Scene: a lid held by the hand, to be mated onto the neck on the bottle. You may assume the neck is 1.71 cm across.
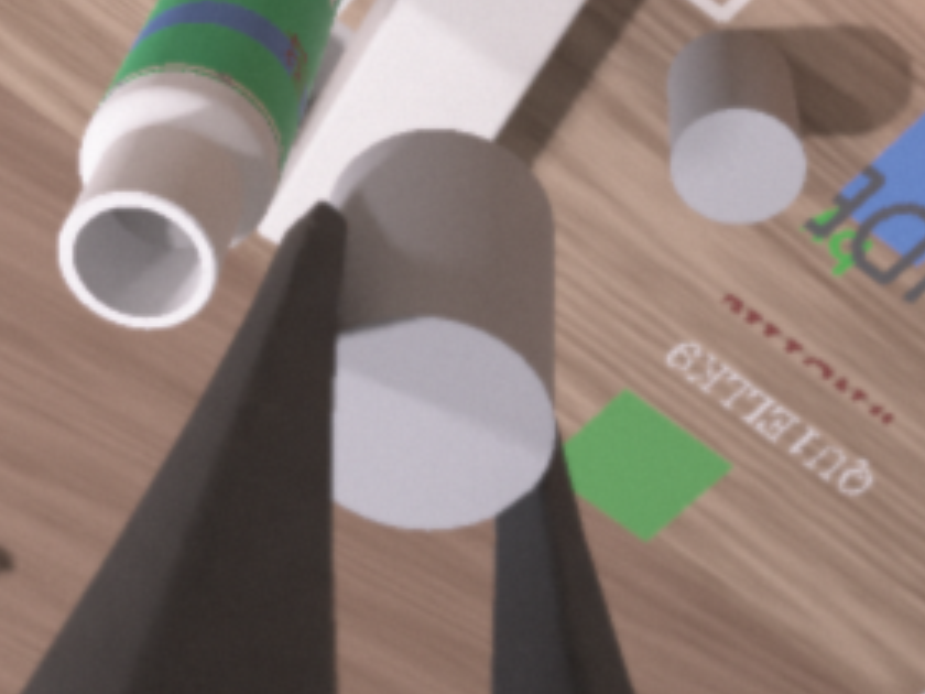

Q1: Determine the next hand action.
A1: Tilt the lid's back end 3 deg to the left, pivoting on its leading end. Shift the lid 28 mm to the left and 19 mm further from the camera. Then guide it straight on.
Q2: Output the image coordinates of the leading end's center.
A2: (439, 224)
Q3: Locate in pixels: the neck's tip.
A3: (137, 262)
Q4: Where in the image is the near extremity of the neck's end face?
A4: (155, 197)
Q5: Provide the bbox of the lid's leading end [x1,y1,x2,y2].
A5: [326, 126, 554, 317]
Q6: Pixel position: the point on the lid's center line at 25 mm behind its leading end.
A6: (422, 399)
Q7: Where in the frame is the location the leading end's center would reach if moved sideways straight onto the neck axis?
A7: (127, 284)
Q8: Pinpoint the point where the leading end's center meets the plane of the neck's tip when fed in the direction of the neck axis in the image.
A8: (443, 202)
